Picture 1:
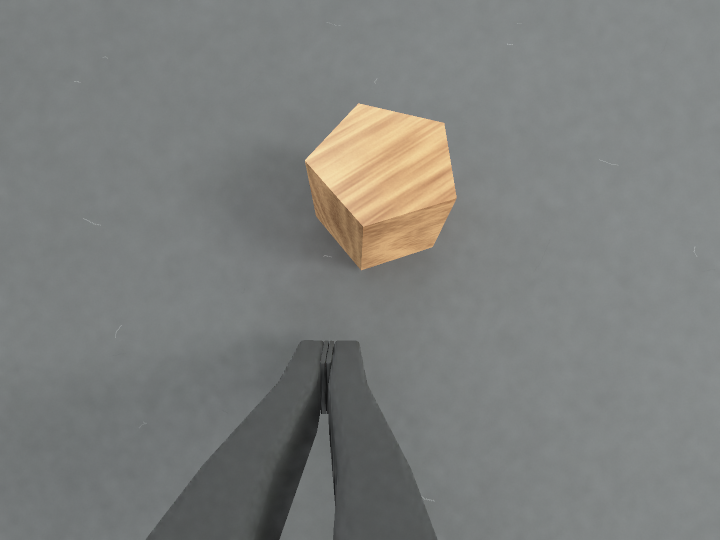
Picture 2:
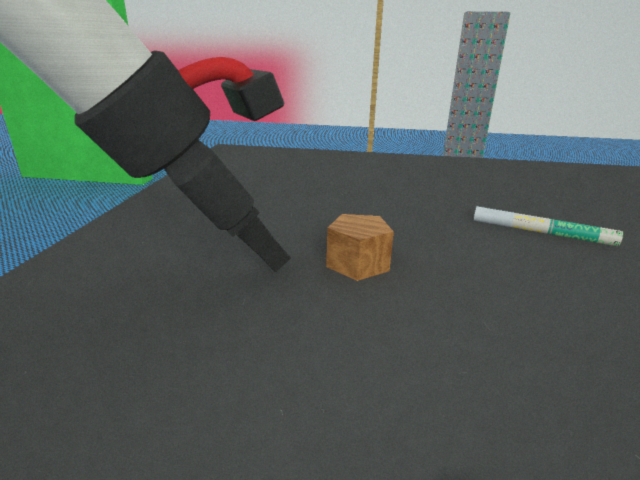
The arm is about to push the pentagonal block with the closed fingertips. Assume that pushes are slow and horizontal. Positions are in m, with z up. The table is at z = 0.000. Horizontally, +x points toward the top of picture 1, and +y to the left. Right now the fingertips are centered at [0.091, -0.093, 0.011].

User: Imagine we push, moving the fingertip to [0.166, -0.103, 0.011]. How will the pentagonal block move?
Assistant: It slides, and turns clockwise by about 20° (seen from above).

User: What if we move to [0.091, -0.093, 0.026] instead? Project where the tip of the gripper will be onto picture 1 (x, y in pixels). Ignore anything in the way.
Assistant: [326, 358]
